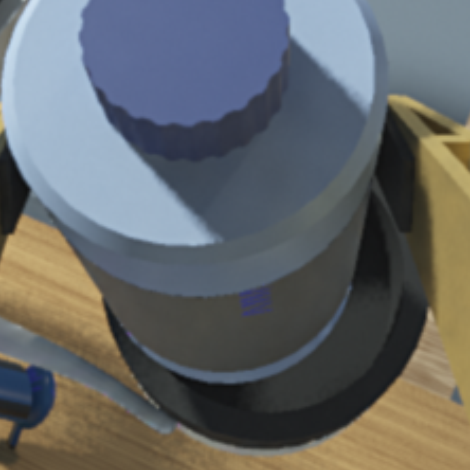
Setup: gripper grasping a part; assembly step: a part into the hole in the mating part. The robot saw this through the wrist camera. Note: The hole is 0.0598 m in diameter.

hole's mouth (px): (264, 269)
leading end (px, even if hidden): (228, 258)
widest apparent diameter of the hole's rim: 279 px
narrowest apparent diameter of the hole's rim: 271 px
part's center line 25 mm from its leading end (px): (221, 222)
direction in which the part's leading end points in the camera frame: [0.08, 0.39, 0.92]
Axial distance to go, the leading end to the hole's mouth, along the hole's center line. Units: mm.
Can't tell exactly from nearly end-on: roughly 0 to 23 mm. A side view would settle it.
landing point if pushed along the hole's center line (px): (228, 270)
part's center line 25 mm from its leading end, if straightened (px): (227, 226)
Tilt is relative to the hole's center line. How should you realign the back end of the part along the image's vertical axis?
Tilt it down
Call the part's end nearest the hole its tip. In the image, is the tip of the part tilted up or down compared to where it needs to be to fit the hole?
down
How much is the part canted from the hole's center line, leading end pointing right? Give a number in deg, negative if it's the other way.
3
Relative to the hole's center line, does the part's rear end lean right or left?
left
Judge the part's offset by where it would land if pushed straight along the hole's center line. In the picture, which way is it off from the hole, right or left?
left
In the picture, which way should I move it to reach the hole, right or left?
right
